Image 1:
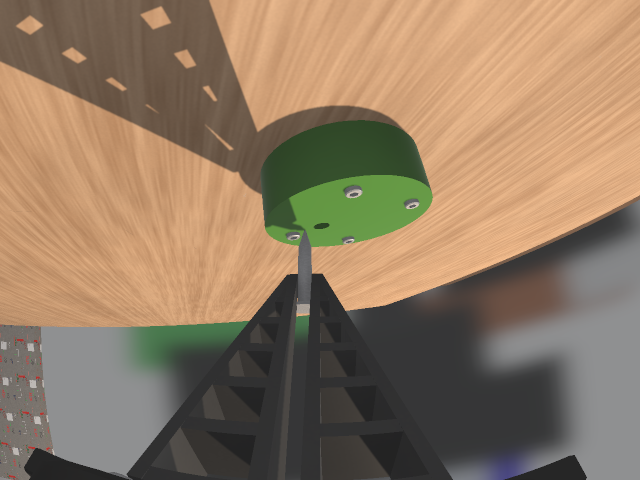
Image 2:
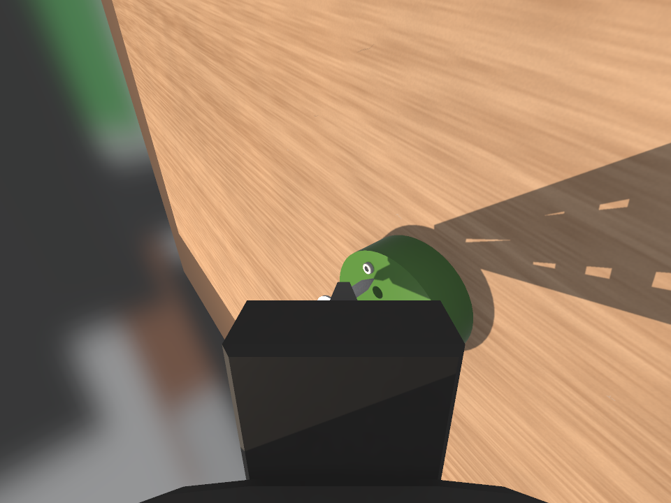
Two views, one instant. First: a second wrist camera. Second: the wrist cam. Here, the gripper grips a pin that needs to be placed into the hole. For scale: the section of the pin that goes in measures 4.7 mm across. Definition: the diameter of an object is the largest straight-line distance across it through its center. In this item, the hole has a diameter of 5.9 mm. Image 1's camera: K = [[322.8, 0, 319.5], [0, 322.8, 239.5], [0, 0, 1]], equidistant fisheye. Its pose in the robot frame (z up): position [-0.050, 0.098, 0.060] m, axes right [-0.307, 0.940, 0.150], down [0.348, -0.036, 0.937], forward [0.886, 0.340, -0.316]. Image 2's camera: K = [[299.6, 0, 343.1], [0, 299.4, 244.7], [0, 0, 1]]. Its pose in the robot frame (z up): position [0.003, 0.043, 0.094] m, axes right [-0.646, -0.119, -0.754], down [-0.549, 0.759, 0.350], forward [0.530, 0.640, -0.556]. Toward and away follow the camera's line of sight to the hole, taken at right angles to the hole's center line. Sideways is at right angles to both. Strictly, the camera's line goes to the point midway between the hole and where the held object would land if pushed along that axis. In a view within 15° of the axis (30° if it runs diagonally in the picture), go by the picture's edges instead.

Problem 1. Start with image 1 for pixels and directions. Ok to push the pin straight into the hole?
Not yet. Tilt the pin's tail end 6.9° right and 11.7° away from the camera, pivoting on its tip. Shift the pin 6 mm right and 2 mm towards the camera. Then guide it straight in.
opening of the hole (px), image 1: (321, 226)
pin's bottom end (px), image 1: (305, 230)
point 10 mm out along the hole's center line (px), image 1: (325, 252)
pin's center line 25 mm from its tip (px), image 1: (304, 296)
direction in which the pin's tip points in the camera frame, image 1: [-0.02, -0.87, 0.50]
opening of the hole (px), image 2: (377, 292)
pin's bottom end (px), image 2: (373, 279)
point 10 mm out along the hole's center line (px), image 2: (360, 303)
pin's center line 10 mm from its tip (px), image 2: (359, 288)
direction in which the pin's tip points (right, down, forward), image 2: [0.62, -0.28, 0.73]
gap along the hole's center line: 0 mm
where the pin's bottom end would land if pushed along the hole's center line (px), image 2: (373, 278)
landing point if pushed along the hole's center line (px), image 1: (304, 230)
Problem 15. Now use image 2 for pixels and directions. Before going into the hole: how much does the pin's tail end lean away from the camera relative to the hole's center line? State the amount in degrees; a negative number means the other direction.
-13.3
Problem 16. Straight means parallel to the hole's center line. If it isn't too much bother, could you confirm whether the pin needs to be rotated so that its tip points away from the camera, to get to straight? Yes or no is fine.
No
